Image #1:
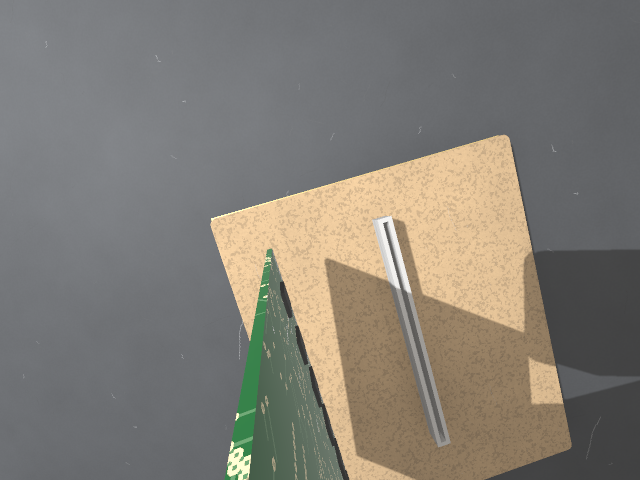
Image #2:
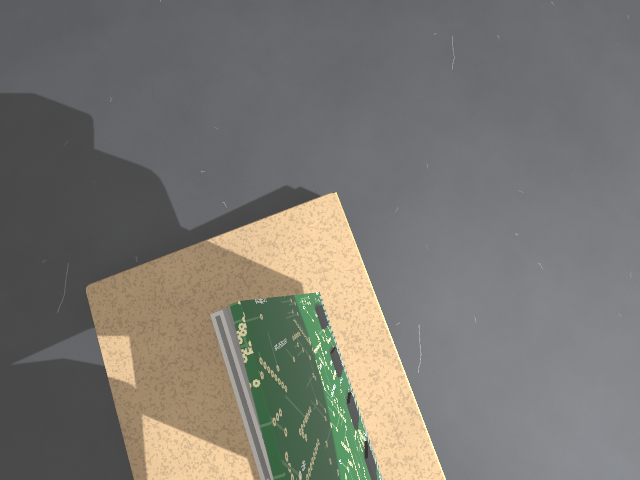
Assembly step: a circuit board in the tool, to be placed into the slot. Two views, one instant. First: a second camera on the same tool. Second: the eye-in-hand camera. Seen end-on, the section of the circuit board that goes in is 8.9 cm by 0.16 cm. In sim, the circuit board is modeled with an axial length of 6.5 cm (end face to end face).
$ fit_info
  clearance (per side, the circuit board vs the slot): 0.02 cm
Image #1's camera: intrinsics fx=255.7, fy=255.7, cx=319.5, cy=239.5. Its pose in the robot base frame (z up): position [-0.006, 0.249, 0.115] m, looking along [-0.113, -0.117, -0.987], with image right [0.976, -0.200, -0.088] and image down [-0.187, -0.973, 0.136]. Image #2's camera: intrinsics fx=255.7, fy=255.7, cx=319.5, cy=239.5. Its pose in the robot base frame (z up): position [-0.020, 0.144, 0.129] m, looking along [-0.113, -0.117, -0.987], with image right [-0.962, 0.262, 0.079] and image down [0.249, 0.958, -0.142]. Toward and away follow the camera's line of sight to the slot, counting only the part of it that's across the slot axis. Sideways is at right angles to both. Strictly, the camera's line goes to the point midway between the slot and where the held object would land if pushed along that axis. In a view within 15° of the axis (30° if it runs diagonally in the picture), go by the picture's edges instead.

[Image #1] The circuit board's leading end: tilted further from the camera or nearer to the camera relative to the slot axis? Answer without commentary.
Nearer
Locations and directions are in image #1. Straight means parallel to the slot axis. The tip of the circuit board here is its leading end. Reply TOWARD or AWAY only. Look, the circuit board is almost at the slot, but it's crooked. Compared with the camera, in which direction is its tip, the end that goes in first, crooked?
TOWARD
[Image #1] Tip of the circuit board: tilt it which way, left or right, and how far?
2° to the right
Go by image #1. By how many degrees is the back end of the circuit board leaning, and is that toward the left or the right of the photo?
2°, toward the right.
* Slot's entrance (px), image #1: (416, 337)
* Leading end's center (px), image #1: (310, 369)
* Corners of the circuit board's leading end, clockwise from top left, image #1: (269, 256), (274, 254), (342, 460), (338, 462)
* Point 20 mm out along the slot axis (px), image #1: (446, 369)
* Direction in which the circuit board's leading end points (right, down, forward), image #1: [-0.16, -0.19, 0.97]
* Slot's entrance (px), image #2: (253, 431)
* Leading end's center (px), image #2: (360, 418)
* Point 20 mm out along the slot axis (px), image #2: (230, 476)
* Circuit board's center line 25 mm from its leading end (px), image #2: (358, 468)
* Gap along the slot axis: 5.6 mm
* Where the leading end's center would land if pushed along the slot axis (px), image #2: (358, 409)
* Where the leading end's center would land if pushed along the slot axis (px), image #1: (309, 360)
